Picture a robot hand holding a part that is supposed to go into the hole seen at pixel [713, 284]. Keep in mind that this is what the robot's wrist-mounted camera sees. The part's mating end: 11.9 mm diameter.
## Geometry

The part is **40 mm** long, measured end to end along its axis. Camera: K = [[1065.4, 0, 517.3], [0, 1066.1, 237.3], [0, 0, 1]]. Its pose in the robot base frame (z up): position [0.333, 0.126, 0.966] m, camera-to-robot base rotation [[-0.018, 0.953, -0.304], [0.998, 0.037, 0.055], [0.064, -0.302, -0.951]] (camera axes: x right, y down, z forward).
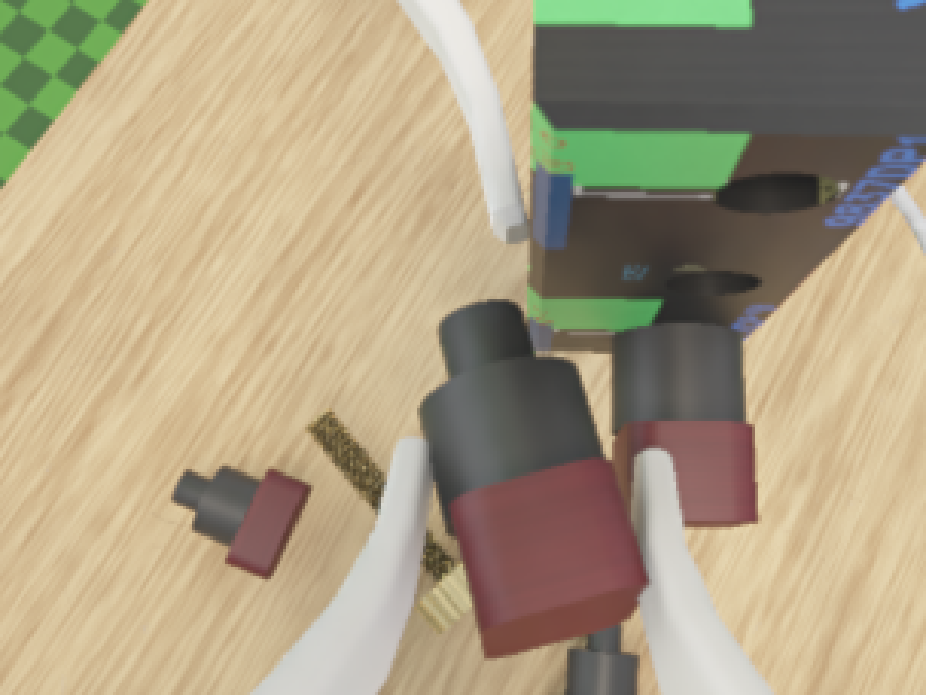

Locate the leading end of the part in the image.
(478, 318)
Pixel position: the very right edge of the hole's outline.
(761, 284)
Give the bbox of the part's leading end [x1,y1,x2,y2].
[437, 298, 519, 337]
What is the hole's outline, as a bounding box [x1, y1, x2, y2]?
[665, 271, 762, 295]
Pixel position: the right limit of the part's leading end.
(519, 307)
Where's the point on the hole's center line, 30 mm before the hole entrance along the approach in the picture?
(722, 522)
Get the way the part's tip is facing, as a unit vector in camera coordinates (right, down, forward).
[-0.26, -0.86, 0.45]
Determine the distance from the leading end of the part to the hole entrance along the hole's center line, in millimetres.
4.4 mm
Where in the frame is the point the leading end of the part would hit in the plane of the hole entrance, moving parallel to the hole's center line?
(479, 286)
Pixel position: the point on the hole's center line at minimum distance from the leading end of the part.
(714, 316)
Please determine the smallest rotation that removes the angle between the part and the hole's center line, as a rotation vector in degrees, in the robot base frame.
[0, 11, -15]
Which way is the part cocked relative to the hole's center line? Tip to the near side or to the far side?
Far side
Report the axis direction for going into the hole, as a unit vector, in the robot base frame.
[-1.00, 0.00, 0.01]
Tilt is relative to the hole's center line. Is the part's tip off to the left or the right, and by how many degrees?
The left, 17°
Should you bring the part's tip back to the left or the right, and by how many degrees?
The right, 17°
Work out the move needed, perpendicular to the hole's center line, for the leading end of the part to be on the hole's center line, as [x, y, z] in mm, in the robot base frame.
[0.1, 30.3, 5.6]
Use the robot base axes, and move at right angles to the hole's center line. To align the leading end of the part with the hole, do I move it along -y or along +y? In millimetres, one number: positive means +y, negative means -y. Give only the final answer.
30.3
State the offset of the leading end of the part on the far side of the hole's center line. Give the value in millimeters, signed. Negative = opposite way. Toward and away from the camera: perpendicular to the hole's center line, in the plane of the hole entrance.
1.5
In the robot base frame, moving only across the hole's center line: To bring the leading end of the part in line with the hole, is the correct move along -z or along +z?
+z
